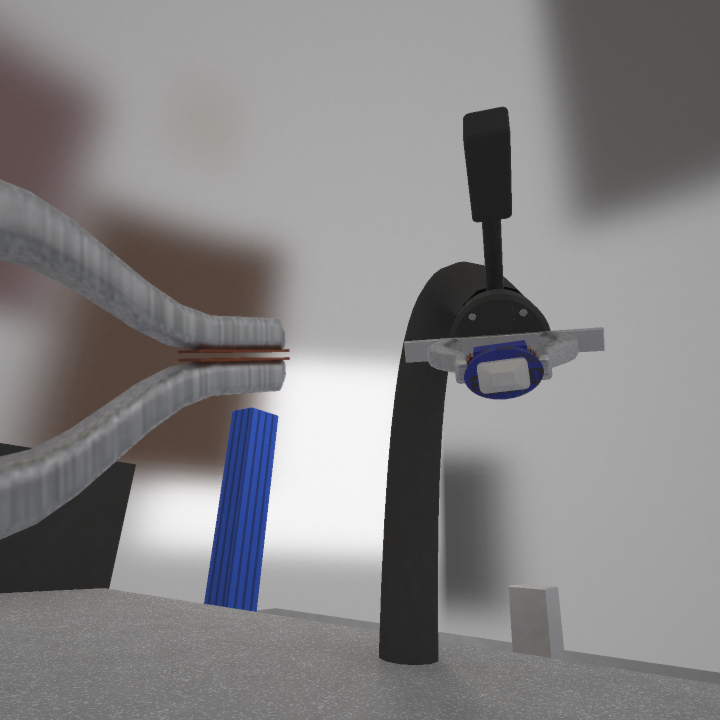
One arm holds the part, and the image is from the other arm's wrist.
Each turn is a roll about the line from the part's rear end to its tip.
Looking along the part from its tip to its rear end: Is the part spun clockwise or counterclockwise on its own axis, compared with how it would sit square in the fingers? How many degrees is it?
counterclockwise, 5°
